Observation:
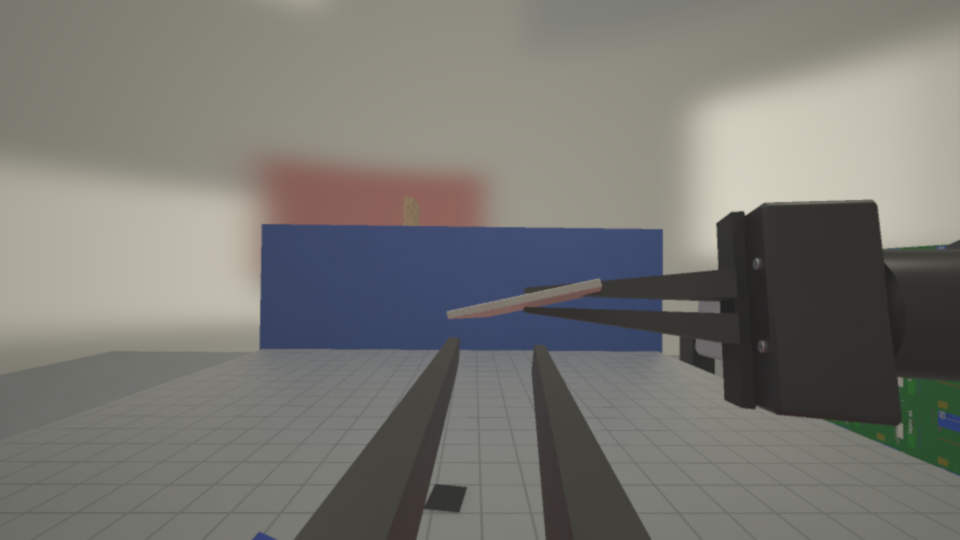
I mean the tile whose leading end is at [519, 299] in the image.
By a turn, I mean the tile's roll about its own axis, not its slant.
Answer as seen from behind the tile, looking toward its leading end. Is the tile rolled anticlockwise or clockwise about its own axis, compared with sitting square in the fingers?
Clockwise
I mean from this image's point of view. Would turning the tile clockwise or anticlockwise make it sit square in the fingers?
Clockwise
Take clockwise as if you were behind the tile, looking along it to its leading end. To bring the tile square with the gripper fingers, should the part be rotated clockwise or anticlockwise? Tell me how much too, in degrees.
Anticlockwise, 13.5°
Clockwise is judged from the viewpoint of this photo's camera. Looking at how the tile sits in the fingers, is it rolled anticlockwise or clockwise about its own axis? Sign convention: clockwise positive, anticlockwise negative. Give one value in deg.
-13.5
